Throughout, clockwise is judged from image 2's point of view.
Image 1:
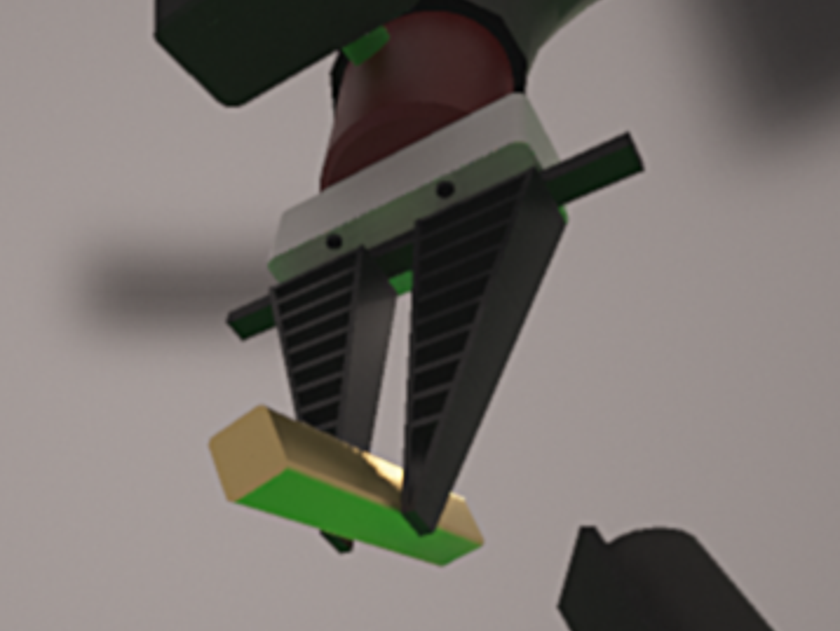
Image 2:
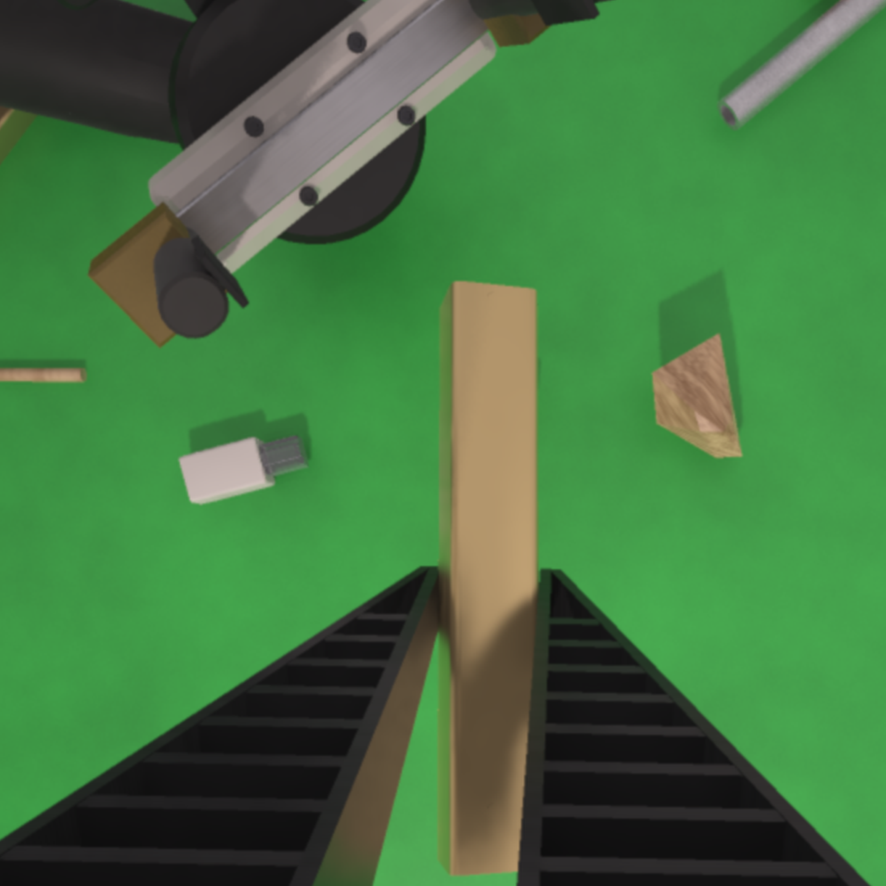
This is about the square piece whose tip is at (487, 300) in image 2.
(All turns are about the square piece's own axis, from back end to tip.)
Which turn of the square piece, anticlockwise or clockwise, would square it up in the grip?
anticlockwise
